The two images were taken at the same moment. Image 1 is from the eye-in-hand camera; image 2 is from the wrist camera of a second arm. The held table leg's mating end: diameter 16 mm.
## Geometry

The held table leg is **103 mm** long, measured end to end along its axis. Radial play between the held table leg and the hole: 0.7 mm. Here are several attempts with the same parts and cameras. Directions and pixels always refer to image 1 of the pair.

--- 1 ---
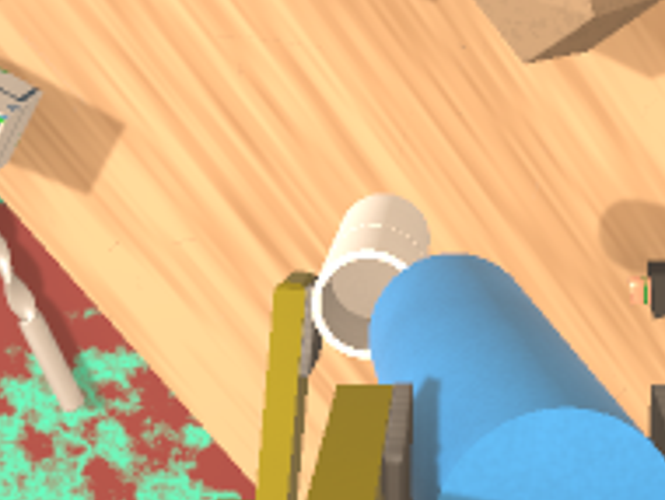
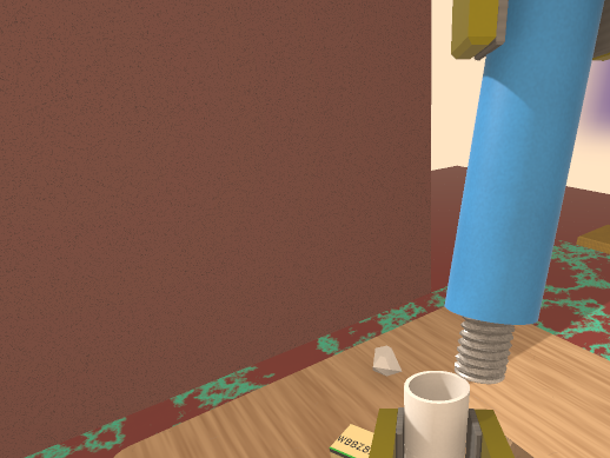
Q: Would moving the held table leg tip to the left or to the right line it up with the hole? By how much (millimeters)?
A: left, 13 mm
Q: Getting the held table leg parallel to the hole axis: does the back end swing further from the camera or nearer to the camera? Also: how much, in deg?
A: further, 6.1 degrees
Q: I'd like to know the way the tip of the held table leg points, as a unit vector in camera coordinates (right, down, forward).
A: [-0.16, -0.10, 0.98]

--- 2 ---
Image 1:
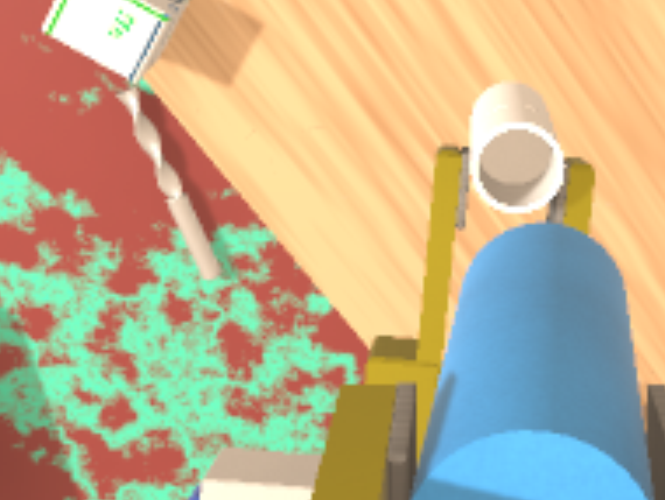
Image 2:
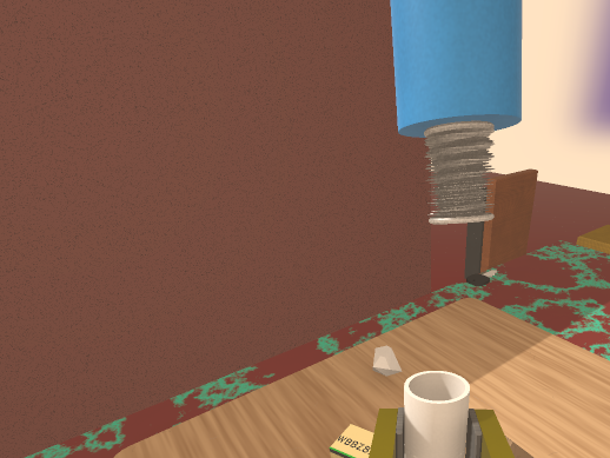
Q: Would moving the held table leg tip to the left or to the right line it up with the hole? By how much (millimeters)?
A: left, 3 mm
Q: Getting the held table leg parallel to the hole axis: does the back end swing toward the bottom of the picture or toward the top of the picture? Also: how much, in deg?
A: down, 4.4 degrees
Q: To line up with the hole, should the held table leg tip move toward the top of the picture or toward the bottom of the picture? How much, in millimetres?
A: up, 7 mm
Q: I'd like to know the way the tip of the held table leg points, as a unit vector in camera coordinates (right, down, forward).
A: [0.05, -0.18, 0.98]

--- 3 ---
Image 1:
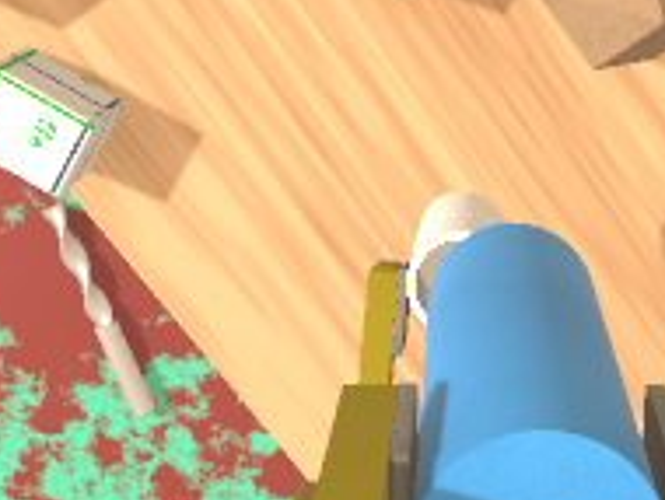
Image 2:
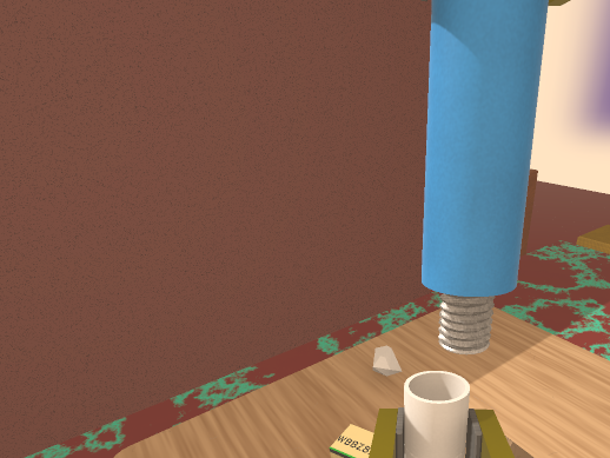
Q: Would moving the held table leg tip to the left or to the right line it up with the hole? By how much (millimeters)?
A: left, 9 mm
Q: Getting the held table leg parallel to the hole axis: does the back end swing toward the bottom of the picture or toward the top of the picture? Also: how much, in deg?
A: up, 2.0 degrees
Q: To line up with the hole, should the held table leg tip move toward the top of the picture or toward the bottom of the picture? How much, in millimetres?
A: down, 5 mm
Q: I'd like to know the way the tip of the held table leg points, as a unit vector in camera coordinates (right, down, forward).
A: [-0.02, -0.18, 0.98]

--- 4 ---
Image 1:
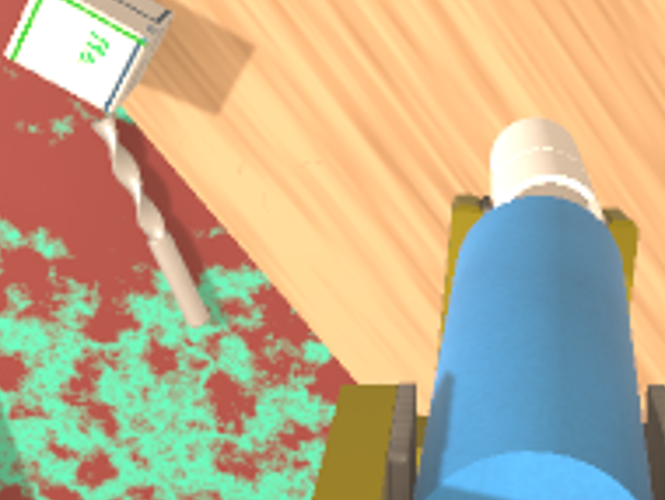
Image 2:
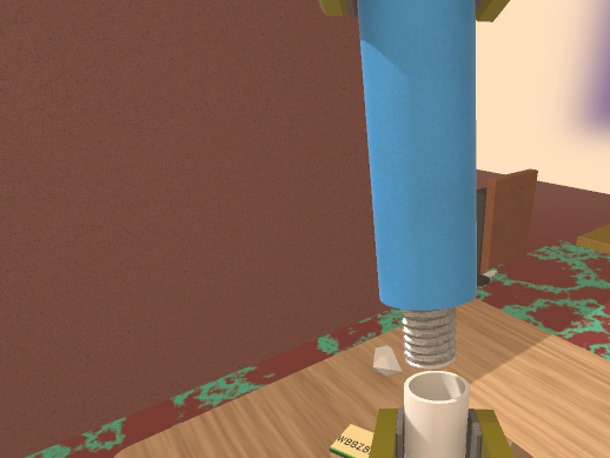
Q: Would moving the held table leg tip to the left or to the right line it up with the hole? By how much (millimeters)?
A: right, 2 mm
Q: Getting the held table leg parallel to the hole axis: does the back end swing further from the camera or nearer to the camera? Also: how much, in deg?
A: further, 0.9 degrees
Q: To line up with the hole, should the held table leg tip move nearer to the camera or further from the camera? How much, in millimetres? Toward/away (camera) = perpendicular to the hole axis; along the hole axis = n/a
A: further, 1 mm
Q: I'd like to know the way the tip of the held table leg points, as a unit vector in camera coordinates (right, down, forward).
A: [0.04, -0.26, 0.97]

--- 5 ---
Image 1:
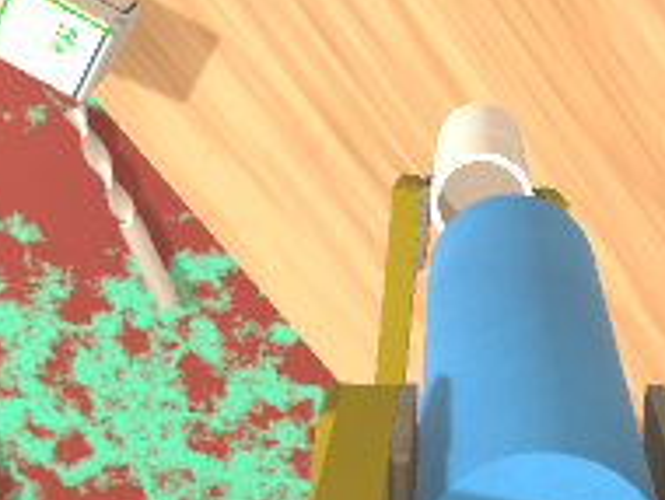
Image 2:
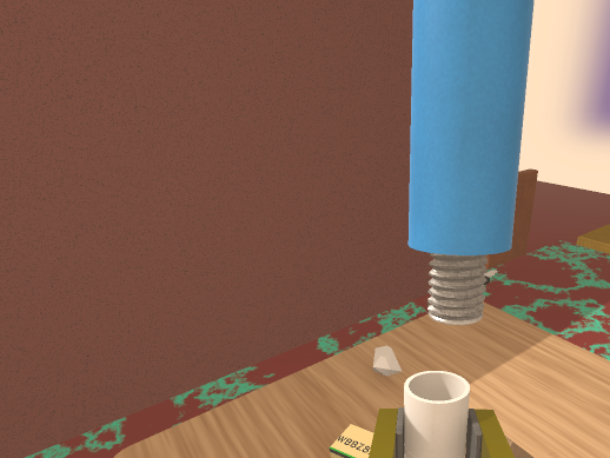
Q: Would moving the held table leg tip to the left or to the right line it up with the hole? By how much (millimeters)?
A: left, 4 mm
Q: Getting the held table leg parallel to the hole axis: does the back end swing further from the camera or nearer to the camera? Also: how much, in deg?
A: 0.0 degrees
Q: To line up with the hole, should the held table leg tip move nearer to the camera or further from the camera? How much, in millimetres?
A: 0 mm
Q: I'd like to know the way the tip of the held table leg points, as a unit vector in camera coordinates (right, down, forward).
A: [-0.02, -0.26, 0.97]

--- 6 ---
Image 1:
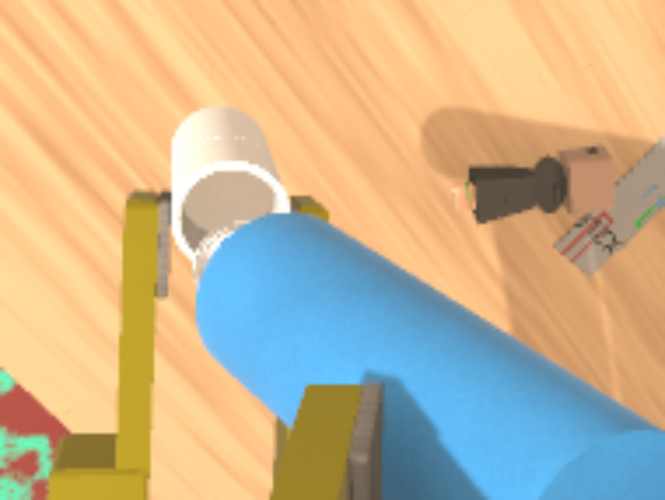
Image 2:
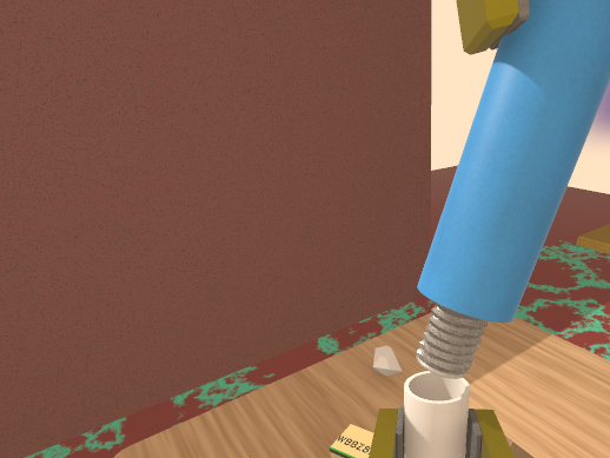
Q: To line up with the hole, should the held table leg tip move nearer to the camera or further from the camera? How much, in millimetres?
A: nearer, 5 mm
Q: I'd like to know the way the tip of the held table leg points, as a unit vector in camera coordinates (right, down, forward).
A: [-0.53, -0.21, 0.82]
